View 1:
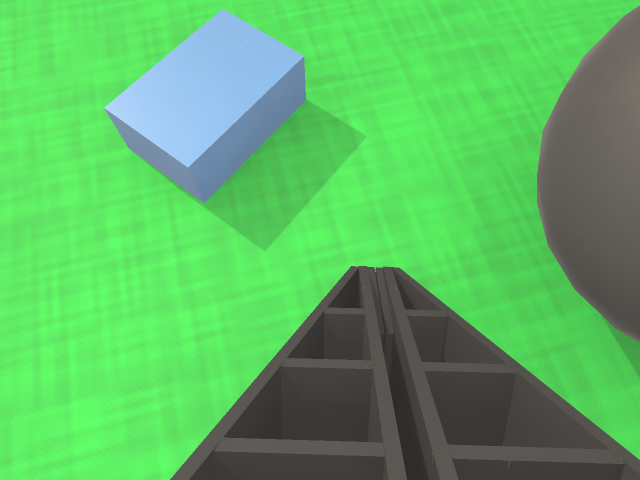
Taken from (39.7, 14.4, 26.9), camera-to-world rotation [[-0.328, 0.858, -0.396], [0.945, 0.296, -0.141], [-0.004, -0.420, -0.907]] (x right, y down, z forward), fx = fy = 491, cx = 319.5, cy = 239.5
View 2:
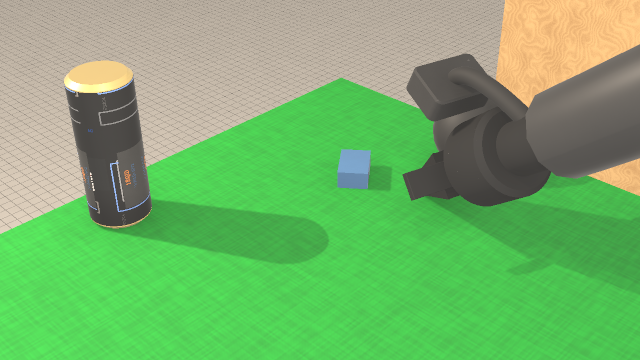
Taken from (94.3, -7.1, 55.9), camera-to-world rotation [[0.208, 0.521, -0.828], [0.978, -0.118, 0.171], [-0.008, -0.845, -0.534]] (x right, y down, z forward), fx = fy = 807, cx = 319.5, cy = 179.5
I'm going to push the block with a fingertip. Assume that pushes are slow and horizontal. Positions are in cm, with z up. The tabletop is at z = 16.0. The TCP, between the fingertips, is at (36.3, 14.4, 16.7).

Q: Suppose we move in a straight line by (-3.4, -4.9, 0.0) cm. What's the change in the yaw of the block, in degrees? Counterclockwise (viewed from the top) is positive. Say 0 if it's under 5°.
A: 0

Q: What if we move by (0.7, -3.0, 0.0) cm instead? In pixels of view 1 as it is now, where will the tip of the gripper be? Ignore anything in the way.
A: (229, 287)
